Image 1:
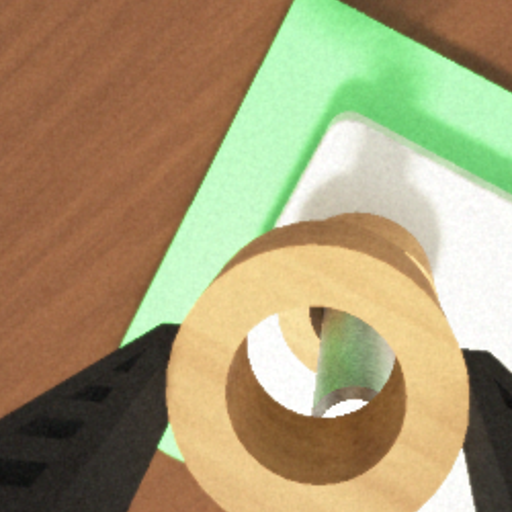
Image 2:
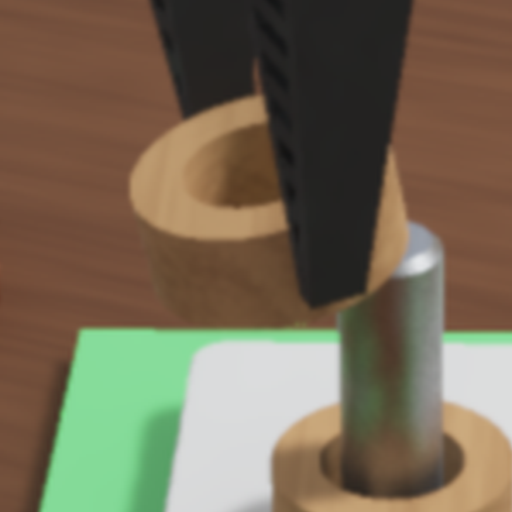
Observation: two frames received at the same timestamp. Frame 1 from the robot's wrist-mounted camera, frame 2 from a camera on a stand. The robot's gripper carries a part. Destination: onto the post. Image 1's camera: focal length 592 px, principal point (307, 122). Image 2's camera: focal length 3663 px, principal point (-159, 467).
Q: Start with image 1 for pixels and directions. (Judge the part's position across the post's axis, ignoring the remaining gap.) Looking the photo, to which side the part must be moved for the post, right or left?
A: Right

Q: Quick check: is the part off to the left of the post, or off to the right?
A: It's off to the left.

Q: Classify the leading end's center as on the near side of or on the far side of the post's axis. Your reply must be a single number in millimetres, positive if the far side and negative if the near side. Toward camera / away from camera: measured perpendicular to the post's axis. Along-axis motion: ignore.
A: -21

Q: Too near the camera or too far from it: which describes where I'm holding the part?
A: Too near the camera.

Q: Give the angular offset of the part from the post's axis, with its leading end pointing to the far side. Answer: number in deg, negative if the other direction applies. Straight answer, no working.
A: 10

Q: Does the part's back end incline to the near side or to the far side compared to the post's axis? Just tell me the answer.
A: near side
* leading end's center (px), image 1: (321, 343)
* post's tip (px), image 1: (356, 434)
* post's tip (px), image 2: (388, 241)
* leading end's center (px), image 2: (280, 256)
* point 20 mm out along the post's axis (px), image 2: (387, 132)
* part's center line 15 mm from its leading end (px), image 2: (261, 178)
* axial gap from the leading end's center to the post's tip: 6 mm
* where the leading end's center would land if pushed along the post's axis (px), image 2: (281, 289)
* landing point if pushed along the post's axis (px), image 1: (323, 324)

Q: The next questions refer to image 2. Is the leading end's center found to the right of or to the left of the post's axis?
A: left

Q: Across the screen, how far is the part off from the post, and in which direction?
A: 17 mm to the left
